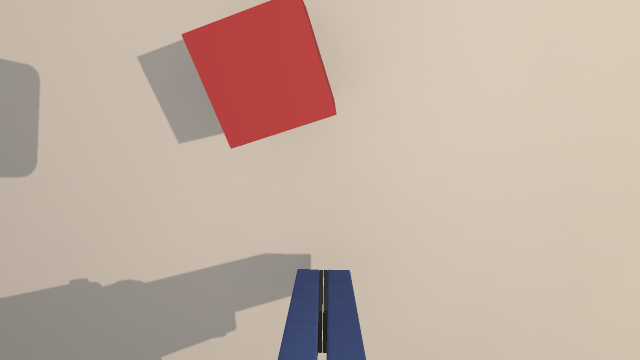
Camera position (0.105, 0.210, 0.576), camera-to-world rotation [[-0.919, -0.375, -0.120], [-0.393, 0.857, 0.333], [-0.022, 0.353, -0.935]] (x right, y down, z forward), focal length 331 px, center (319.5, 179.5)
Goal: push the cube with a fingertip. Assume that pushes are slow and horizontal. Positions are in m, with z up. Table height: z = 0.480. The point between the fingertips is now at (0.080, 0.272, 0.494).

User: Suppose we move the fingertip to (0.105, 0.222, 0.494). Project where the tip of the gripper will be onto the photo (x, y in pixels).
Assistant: (308, 101)

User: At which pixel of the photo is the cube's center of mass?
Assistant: (271, 72)

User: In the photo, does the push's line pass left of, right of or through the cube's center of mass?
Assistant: Right of it

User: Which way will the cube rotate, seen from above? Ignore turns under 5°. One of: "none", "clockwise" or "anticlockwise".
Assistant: anticlockwise

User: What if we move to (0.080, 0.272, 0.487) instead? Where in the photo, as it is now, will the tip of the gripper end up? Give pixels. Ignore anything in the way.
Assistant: (323, 274)
